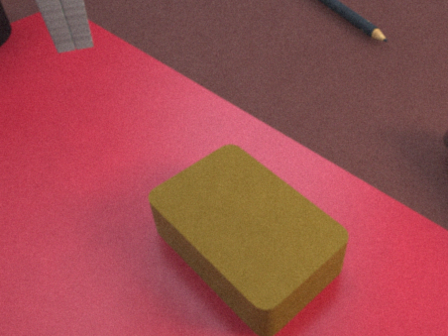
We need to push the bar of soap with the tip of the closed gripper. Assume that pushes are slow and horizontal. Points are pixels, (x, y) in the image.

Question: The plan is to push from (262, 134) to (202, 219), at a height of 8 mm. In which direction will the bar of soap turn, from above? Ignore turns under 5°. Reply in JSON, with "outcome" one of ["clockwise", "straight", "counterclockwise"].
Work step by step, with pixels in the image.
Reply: In the image, it goes mostly down.
The center of mass is at (246, 230). Projected to the push's height, it's at (246, 236).
The push's line passes left of the center of mass.
Pushing down, left of the center of mass, turns it counterclockwise.
Answer: {"outcome": "counterclockwise"}
